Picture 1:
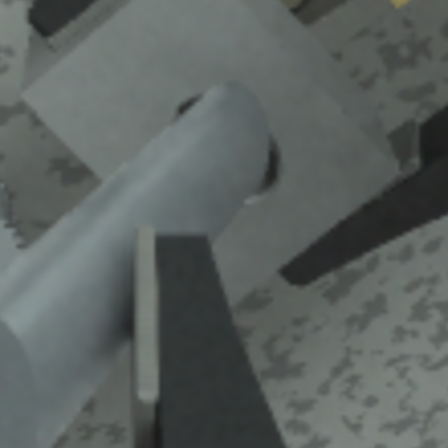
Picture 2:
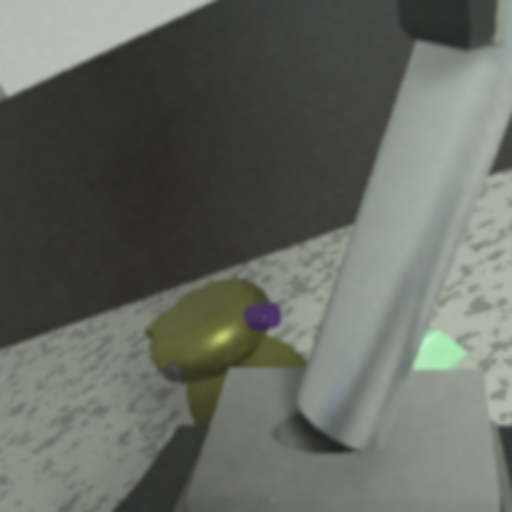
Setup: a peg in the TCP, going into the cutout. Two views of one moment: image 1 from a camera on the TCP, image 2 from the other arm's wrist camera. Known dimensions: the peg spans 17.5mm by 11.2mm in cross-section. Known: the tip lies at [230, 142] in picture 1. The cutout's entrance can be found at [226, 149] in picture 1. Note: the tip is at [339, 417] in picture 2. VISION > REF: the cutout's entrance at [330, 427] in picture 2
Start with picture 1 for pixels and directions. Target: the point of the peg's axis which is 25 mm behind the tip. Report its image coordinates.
[184, 191]

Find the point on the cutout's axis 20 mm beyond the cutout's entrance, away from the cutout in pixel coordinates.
[235, 215]

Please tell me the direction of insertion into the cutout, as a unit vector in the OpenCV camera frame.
[0.03, -0.26, 0.97]

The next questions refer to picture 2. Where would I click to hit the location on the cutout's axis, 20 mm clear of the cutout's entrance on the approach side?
[325, 320]

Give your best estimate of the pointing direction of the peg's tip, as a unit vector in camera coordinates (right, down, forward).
[-0.32, 0.90, 0.29]

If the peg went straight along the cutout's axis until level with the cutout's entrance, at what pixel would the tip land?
[340, 435]

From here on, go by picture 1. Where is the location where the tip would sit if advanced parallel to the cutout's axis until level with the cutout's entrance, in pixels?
[229, 131]

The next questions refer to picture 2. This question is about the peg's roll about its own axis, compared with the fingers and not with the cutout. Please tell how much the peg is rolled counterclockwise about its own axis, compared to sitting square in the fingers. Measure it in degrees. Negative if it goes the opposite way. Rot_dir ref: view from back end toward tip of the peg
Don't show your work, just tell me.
-1

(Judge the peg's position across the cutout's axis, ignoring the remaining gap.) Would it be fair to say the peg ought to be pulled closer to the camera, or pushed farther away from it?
pushed

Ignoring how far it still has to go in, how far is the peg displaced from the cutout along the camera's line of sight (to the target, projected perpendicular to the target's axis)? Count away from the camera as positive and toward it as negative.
-2.2 mm

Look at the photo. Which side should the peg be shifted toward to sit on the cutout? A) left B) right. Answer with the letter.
A

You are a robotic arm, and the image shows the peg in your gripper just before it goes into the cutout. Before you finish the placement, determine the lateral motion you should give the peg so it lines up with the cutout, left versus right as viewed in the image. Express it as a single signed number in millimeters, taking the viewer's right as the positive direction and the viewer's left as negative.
-1.6 mm

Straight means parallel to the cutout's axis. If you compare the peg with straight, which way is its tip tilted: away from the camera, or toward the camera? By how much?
Toward the camera, 4 degrees

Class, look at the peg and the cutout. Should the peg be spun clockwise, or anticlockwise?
anticlockwise

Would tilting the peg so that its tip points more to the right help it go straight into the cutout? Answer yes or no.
yes
